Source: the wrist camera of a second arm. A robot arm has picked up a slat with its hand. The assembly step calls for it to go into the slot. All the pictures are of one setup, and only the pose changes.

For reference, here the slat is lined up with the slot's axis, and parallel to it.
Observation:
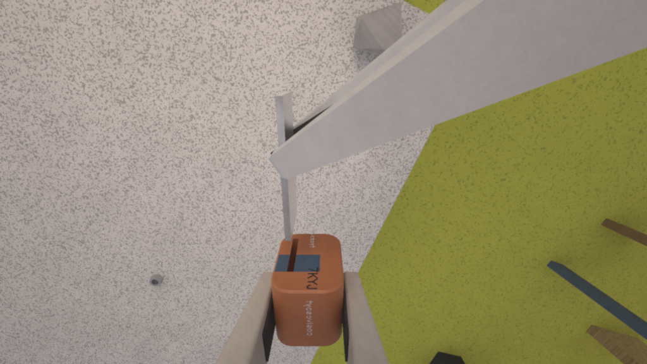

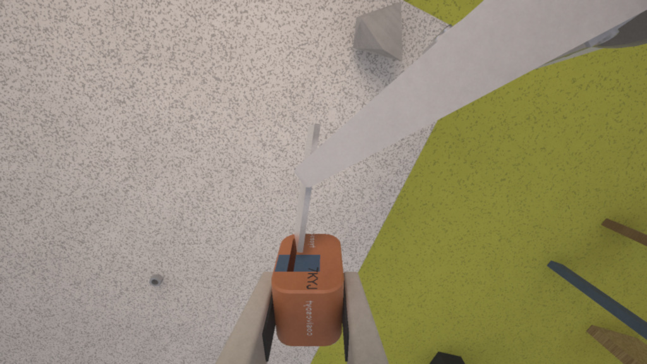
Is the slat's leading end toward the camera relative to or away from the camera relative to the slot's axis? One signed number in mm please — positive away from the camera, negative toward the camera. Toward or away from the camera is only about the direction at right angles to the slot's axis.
4.1
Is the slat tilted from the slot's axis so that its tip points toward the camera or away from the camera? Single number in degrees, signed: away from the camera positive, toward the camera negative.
-13
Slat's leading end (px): [298, 242]
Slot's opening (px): [293, 253]
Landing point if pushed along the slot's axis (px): [298, 246]
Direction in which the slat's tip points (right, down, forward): [-0.14, 0.98, 0.14]

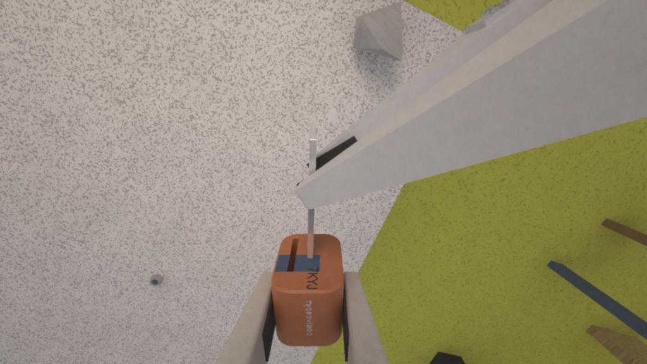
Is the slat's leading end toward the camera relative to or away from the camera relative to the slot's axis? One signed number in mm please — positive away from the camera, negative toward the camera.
6.3
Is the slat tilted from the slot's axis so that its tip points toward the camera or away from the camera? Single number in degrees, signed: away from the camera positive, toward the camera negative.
4
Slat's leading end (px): [310, 241]
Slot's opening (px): [293, 253]
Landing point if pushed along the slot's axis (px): [310, 243]
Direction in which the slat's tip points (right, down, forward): [-0.05, 0.90, 0.43]

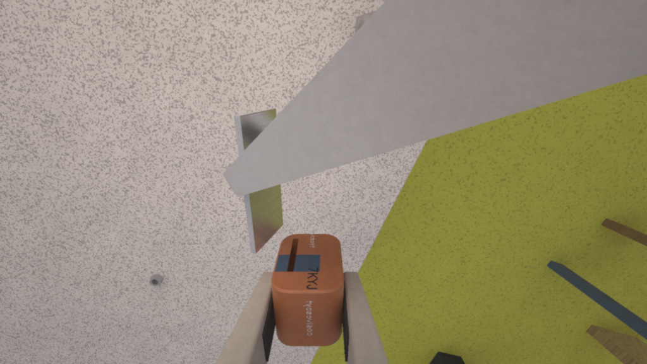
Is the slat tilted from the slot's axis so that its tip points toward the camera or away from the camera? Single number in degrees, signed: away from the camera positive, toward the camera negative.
0
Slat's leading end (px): [268, 237]
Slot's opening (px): [293, 253]
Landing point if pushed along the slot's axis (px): [270, 253]
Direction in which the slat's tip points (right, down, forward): [-0.01, 0.93, 0.38]

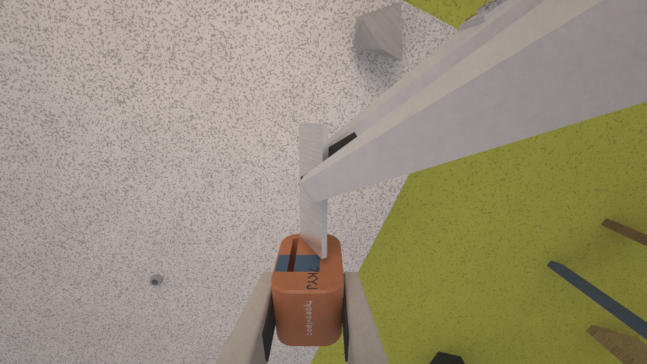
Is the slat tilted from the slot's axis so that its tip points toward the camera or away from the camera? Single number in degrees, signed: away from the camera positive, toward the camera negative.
-8
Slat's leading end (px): [312, 246]
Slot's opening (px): [293, 253]
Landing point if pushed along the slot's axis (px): [312, 253]
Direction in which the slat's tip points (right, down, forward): [-0.01, 0.97, 0.24]

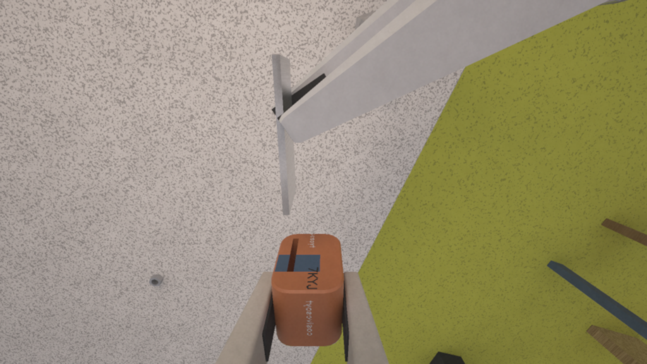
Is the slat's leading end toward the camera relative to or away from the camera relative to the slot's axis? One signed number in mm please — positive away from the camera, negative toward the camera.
-0.1
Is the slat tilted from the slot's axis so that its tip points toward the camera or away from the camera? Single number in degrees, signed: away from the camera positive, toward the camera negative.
0
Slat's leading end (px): [290, 201]
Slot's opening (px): [293, 253]
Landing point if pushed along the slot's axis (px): [293, 253]
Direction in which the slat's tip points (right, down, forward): [0.00, 0.93, 0.38]

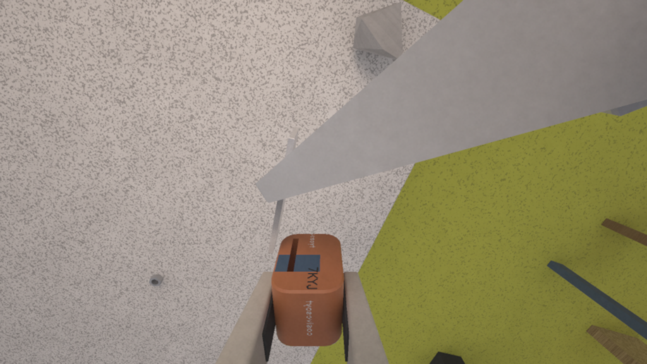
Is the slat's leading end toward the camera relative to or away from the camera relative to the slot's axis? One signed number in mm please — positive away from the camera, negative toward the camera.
11.3
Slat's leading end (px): [274, 238]
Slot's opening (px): [293, 253]
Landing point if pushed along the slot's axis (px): [274, 239]
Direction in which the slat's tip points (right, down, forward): [-0.22, 0.90, 0.36]

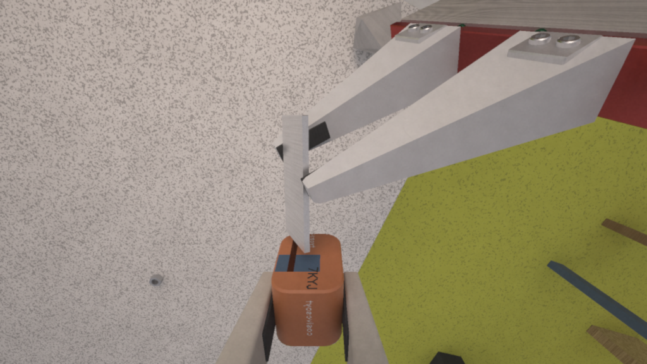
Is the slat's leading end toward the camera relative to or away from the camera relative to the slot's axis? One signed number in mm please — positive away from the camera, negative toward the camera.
-0.4
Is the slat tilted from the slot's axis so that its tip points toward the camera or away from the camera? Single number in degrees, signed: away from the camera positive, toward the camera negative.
-8
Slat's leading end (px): [296, 240]
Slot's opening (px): [293, 253]
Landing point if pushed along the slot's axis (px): [297, 253]
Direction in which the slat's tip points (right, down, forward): [0.00, 0.97, 0.25]
